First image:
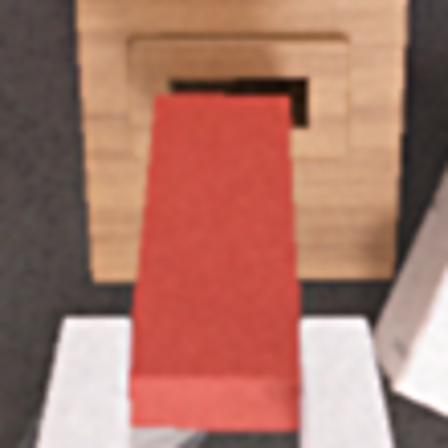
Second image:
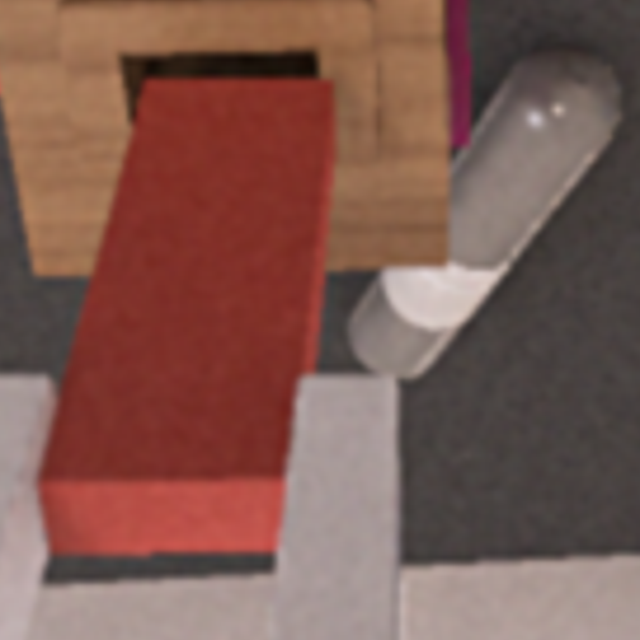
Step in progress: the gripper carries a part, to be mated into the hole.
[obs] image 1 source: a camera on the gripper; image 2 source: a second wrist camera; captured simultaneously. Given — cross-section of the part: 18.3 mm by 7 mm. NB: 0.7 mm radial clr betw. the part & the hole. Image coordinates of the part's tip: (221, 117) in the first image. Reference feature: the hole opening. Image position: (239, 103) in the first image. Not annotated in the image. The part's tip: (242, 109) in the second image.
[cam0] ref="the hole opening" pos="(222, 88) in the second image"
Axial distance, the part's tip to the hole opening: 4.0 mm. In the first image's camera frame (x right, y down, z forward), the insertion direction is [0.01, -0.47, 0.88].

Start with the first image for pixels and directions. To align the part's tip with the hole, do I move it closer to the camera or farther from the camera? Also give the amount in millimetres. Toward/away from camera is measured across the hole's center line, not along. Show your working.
The first image: tip at (221, 117), hole at (239, 103)
The second image: tip at (242, 109), hole at (222, 88)
Let g be the gap along the axis, d the offset away from the first image's camera, and s the offset to the right in the first image
s ≈ -2.4 mm
In the first image it looks 1.9 mm out along the axis: 0.5 g + 0.87 d + 0.01 s = 1.9
In the second image it looks 1.6 mm out along the axis: 0.49 g - 0.84 d + 0.21 s = 1.6
Solving: g = 4.1 mm, d = -0.1 mm
Answer: 0.1 mm farther
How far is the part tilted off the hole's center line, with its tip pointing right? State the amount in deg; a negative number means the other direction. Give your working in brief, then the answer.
Tip at (221, 117)
50 mm back along its center line: (216, 344)
If it were straight, that would be at (216, 344)
The difference has a component of 0.0 px left
At about 9.11 px/mm, that's 0.0 / 9.11 = 0.0 mm
Its tail end leans asin(0.0 / 50) = 0° that way
Answer: 0
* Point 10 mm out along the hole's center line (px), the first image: (238, 140)
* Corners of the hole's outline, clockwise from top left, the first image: (167, 77), (310, 77), (309, 129), (169, 129)
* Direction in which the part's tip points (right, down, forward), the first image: [0.01, -0.47, 0.88]
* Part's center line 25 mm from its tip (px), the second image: (216, 250)
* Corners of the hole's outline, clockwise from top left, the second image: (118, 53), (318, 49), (323, 123), (128, 127)
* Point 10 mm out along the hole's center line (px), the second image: (211, 139)
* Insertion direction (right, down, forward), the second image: [-0.01, -0.58, 0.81]
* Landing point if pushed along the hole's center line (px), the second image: (246, 89)
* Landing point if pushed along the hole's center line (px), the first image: (222, 102)
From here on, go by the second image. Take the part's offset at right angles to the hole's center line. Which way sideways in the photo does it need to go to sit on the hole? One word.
left
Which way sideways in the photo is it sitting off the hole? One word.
right
